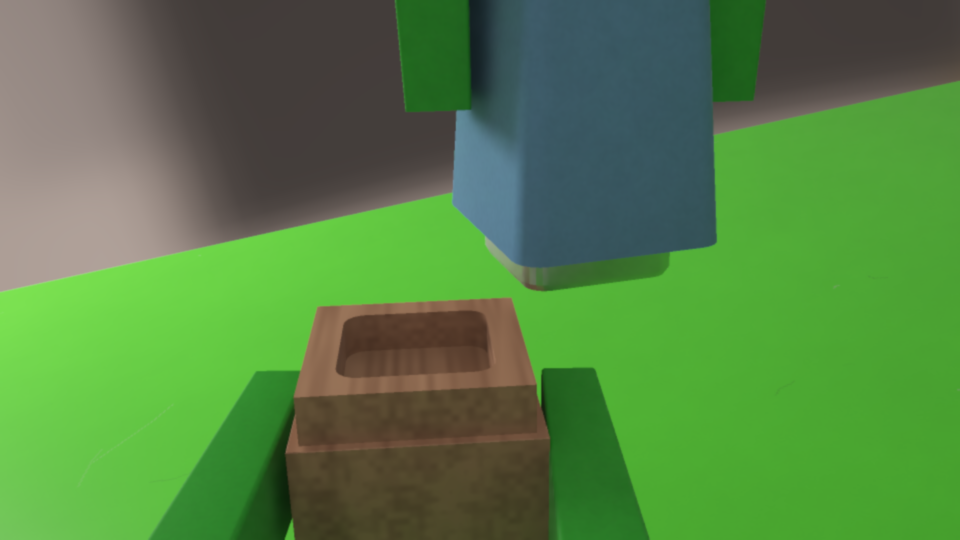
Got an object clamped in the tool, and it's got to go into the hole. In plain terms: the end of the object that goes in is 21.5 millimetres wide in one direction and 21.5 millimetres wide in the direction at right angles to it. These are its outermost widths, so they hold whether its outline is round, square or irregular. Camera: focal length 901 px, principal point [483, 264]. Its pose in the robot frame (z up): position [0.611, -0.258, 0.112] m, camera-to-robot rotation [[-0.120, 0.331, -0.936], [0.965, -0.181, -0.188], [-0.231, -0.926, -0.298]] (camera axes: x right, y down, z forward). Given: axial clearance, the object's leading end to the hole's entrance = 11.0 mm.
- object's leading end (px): [573, 260]
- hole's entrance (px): [415, 341]
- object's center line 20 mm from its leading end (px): [575, 122]
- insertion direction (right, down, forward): [0.02, 0.94, 0.33]
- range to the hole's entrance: 13.2 cm
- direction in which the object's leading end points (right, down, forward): [0.02, 0.94, 0.33]
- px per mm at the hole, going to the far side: 2.9
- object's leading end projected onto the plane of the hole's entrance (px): [572, 330]
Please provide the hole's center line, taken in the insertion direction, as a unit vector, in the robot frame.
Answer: [0.00, -0.21, -0.98]
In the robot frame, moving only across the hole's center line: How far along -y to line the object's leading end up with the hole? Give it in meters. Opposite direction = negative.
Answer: 0.0220
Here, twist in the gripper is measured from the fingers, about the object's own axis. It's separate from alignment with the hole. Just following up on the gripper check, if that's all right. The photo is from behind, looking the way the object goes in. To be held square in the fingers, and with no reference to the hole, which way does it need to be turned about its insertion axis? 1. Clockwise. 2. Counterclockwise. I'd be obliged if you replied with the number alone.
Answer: 1
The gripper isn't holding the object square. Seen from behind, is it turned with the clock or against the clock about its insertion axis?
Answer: It's turned against the clock.
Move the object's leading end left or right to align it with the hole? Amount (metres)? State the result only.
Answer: 0.0231 m left
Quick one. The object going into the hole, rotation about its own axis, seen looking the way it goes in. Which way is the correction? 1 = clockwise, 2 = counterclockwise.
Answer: 1
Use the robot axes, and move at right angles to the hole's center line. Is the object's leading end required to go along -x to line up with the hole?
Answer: no
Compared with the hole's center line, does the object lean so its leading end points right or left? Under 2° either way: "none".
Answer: none
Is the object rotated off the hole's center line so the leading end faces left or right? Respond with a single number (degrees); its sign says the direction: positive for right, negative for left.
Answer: 0
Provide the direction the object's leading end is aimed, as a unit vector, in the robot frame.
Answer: [0.00, -0.21, -0.98]
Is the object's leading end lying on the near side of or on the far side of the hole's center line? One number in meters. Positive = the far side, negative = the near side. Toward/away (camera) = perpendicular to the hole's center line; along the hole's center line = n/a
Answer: 0.0030
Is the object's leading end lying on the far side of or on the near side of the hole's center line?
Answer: far side
